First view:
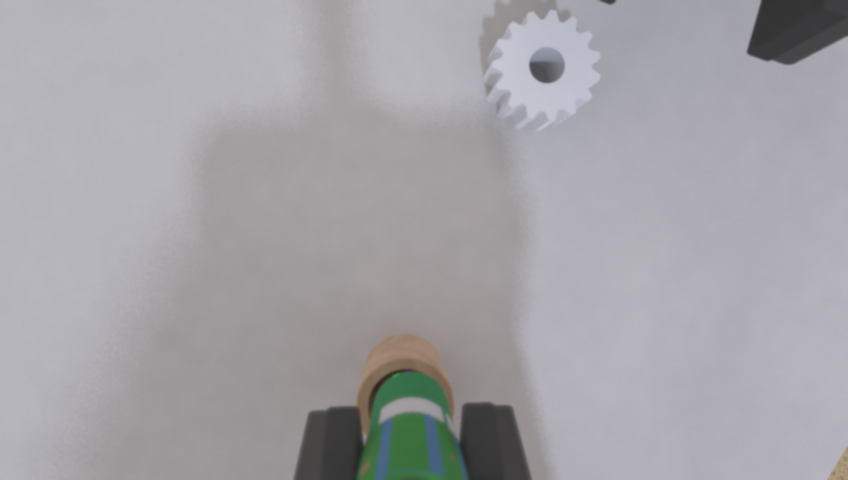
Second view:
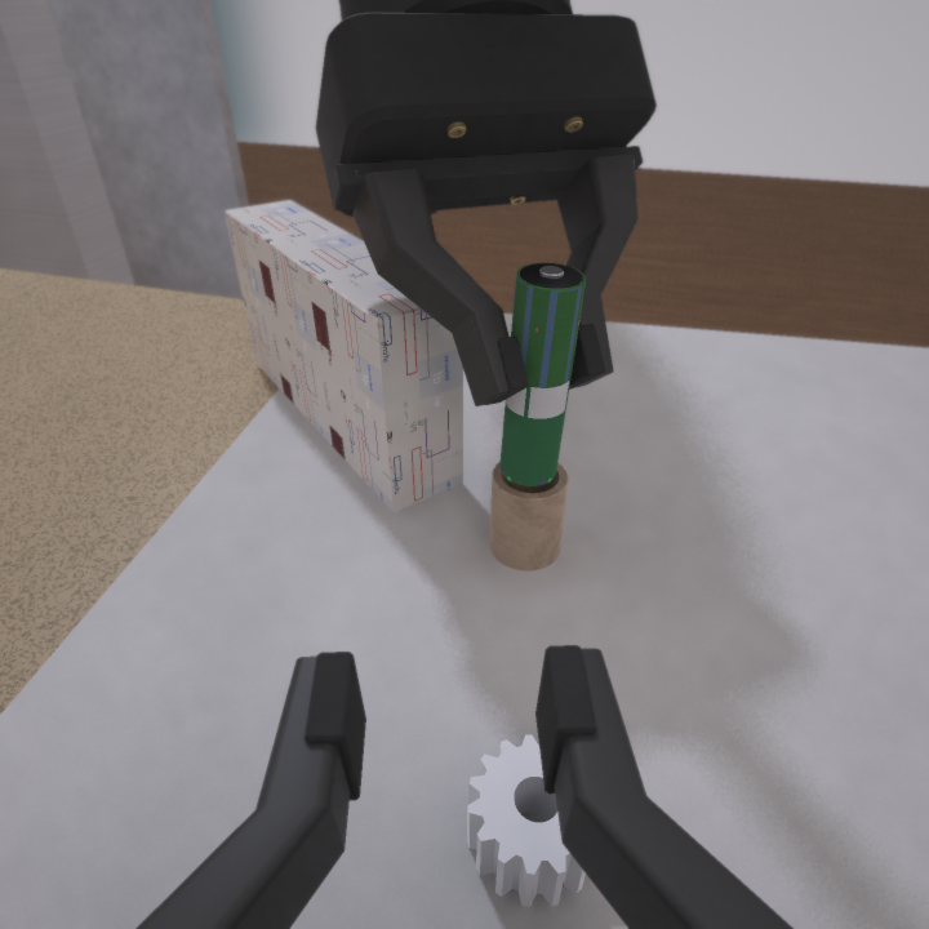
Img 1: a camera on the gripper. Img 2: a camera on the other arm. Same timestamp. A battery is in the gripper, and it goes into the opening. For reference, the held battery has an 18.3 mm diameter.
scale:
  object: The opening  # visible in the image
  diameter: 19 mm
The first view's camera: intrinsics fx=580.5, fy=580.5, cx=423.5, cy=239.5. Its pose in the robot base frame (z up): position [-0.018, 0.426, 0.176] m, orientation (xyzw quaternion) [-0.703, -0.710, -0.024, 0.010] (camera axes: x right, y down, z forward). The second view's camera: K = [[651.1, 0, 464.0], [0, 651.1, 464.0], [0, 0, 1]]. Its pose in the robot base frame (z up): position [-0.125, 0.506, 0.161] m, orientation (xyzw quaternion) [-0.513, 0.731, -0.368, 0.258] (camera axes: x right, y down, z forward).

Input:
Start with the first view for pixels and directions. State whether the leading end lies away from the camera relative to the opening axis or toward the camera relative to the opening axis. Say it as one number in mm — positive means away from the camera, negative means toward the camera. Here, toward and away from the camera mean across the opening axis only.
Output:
-0.4

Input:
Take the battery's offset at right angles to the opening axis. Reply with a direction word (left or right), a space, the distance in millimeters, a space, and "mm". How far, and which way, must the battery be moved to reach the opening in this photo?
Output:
left 1.3 mm

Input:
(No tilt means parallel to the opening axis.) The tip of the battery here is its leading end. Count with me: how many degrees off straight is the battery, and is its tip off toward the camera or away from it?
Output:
2 degrees, away from the camera.
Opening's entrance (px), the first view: (405, 406)
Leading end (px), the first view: (411, 408)
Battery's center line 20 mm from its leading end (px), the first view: (411, 434)
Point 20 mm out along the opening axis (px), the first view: (407, 434)
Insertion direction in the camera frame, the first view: [-0.05, -0.02, 1.00]
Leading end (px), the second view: (527, 469)
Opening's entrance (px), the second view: (530, 475)
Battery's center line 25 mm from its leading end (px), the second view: (535, 403)
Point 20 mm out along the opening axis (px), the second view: (534, 423)
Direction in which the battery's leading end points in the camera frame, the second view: [-0.03, 0.78, 0.62]
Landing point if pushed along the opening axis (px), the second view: (527, 476)
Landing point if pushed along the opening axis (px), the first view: (410, 404)
